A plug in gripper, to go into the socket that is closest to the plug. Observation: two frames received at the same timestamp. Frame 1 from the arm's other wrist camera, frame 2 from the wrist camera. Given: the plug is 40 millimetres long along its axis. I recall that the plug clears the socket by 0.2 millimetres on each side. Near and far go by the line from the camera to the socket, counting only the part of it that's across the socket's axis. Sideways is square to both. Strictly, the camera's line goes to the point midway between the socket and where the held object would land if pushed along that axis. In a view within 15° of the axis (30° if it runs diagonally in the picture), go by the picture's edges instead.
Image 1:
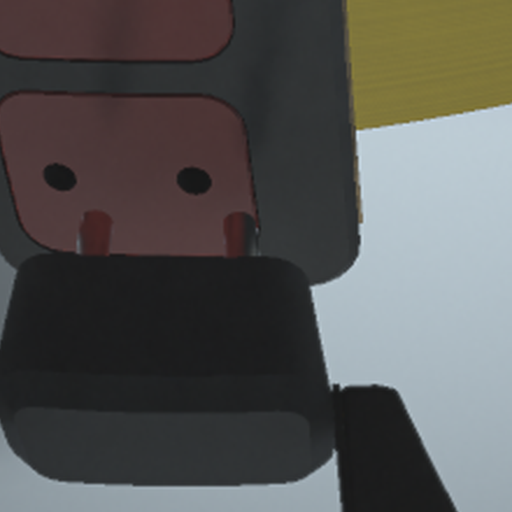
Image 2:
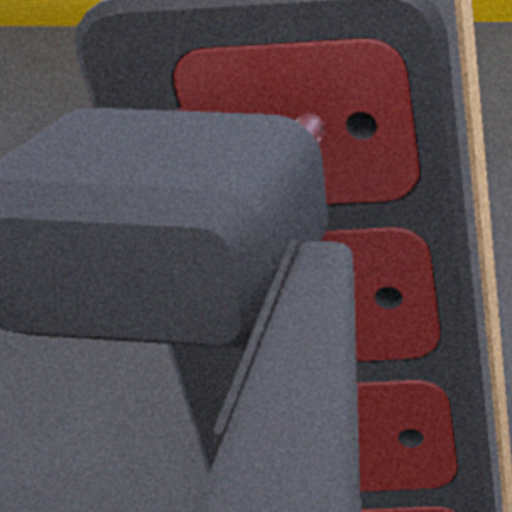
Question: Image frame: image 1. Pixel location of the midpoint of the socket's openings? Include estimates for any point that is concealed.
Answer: (125, 180)
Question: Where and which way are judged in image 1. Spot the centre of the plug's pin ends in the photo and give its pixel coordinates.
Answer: (168, 221)
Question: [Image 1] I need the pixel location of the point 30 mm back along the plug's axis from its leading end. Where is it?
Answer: (164, 384)
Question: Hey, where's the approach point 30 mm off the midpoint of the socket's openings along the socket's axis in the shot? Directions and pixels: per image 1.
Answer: (83, 319)
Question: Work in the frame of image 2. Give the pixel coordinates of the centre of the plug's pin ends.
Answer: (247, 123)
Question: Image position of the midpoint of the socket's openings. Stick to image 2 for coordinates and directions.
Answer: (299, 129)
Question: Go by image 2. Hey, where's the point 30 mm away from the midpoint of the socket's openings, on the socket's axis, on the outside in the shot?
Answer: (243, 245)
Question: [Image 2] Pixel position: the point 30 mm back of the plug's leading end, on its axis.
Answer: (146, 231)
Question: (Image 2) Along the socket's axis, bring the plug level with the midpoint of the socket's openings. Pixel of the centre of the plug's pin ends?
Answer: (256, 109)
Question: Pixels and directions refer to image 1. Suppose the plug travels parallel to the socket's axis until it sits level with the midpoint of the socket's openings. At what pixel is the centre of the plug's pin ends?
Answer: (172, 202)
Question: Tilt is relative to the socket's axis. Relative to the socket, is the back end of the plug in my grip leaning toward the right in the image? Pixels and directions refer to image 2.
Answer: No
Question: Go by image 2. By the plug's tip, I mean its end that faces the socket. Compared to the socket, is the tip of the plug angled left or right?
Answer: Right.
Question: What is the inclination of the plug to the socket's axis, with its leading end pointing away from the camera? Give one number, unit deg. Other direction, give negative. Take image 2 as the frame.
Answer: 0
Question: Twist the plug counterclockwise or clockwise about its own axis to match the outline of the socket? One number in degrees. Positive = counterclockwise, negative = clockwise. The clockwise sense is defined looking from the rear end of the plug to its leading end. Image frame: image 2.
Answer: +4
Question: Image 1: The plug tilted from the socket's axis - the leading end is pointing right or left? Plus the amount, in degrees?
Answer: Left, 6°
